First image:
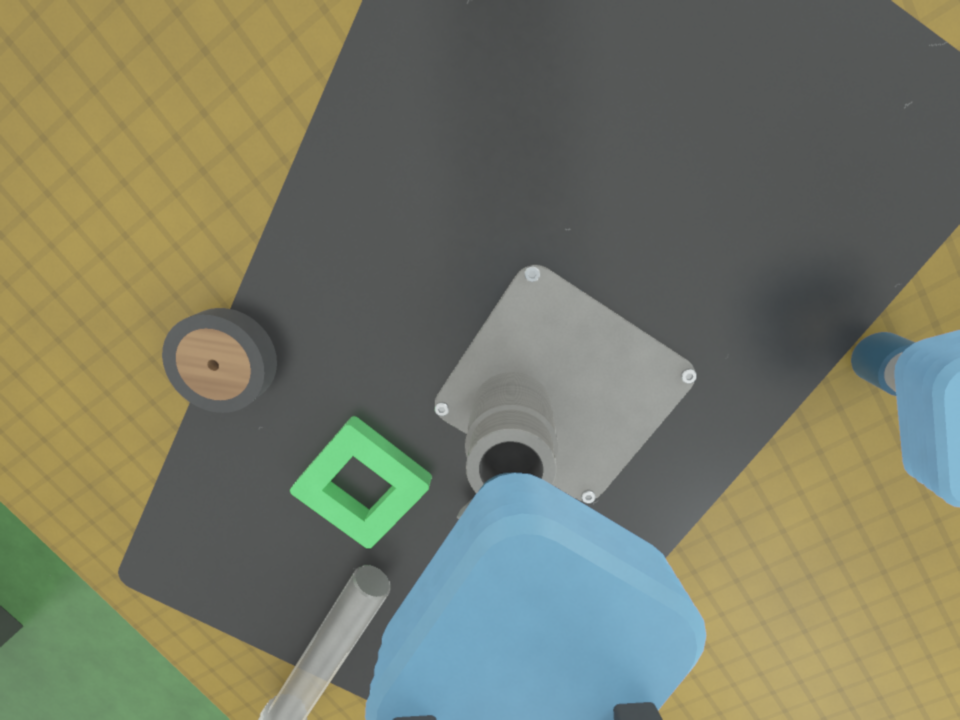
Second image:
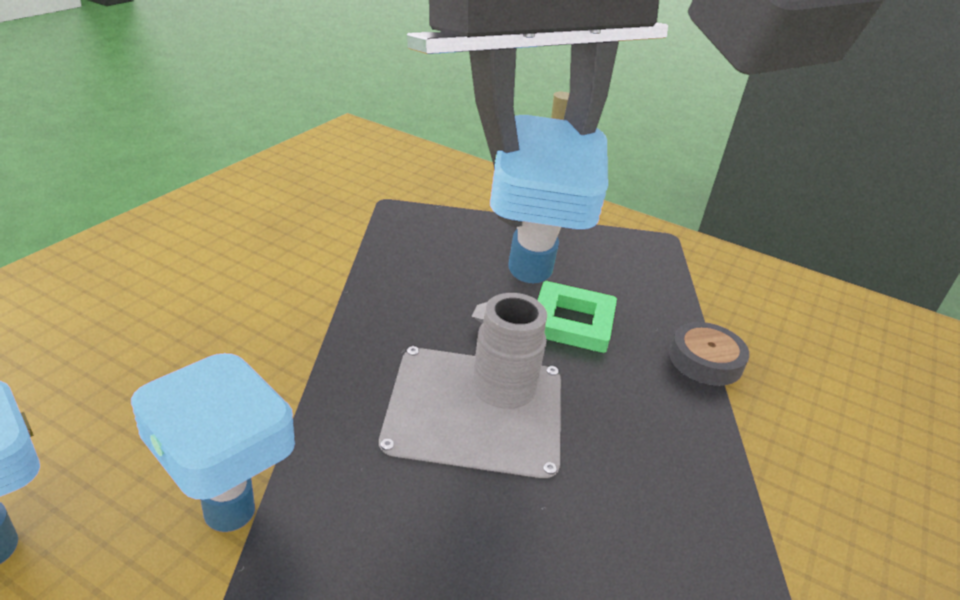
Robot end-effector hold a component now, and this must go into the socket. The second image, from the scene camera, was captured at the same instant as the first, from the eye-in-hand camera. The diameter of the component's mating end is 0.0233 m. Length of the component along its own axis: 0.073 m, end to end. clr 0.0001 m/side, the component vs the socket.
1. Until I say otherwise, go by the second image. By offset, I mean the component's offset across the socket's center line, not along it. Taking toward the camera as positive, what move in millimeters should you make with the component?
-5 mm
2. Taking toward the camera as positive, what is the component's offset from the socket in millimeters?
5 mm
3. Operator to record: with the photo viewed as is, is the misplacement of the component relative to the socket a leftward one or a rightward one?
Rightward
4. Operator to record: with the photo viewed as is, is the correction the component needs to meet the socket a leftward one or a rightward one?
Leftward
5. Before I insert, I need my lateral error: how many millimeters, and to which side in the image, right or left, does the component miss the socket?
3 mm, right
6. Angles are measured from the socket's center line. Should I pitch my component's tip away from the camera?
No.
